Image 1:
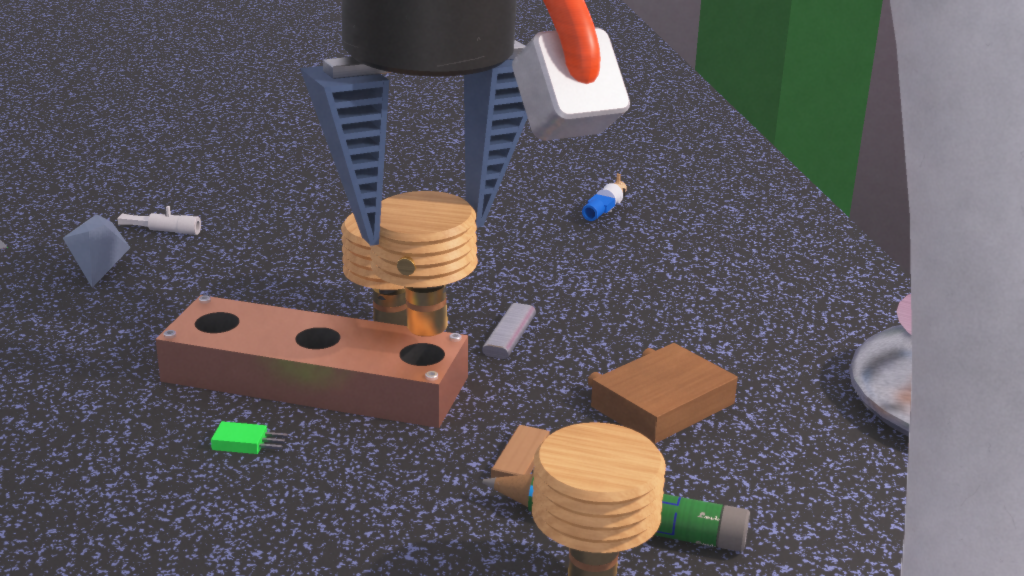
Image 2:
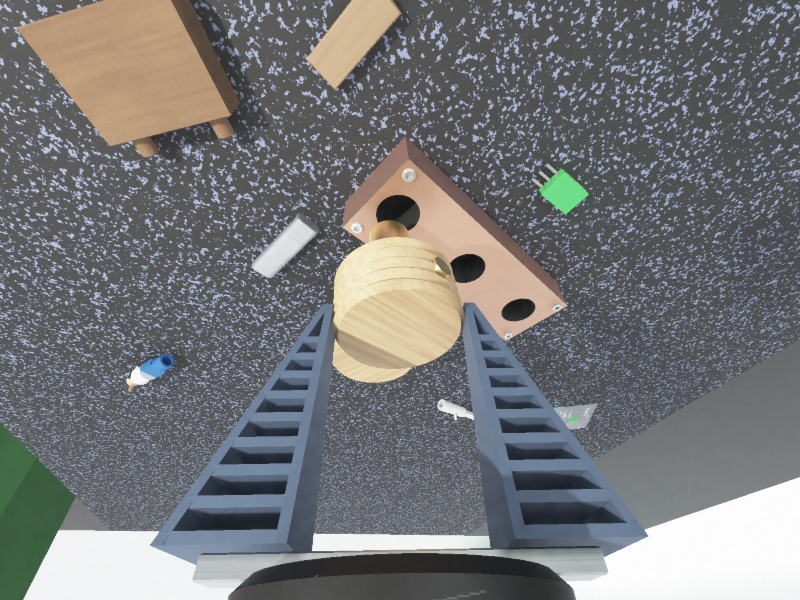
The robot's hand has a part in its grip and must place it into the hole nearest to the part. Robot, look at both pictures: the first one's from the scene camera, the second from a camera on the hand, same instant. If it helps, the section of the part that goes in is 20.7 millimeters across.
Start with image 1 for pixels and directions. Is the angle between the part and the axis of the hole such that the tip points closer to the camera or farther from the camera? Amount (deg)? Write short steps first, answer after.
If it were straight, the part would be seen about 61° from end-on
It's seen about 60° from end-on
Its back end leans 61 - 60 = 1° closer to the camera, so its tip points farther from the camera
Final answer: Farther, 1 deg

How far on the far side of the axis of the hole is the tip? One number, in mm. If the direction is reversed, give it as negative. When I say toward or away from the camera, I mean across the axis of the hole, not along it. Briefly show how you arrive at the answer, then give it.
Image 1: tip at (427, 326), hole at (422, 354)
Image 2: tip at (388, 236), hole at (398, 214)
Let g be the gap along the axis, d the offset away from image 1's camera, and s the offset to the right in image 1
s ≈ 2.9 mm
In image 1 it looks 14.2 mm out along the axis: 0.86 g + 0.5 d = 14.2
In image 2 it looks -5.7 mm across the axis (right is positive): -0.48 d - 0.88 s = -5.7
Solving: g = 12.7 mm, d = 6.6 mm
Final answer: 6.6

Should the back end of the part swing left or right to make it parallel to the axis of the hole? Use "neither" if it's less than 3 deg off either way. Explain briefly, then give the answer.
Tip at (427, 326)
50 mm back along its center line: (423, 240)
If it were straight, that would be at (427, 239)
The difference has a component of 3.9 px left
At about 2.01 px/mm, that's 3.9 / 2.01 = 1.9 mm
Its back end leans asin(1.9 / 50) = 2° that way, so its tip points right
Final answer: neither

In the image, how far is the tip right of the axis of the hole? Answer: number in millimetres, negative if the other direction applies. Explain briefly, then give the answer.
Tip at (427, 326), hole at (422, 354)
Gap along the axis ≈ 12.5 mm
Pushed straight in, it lands at (427, 347)
Its miss has a component of 5.5 px right
Scale that way ≈ 1.93 px/mm
Offset = 5.5 / 1.93 = 2.8 mm
Final answer: 2.8
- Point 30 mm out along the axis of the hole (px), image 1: (421, 303)
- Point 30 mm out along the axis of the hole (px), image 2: (400, 249)
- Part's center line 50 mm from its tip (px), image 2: (396, 305)
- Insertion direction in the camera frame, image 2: [-0.05, -0.74, 0.68]
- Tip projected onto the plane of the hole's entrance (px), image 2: (388, 222)
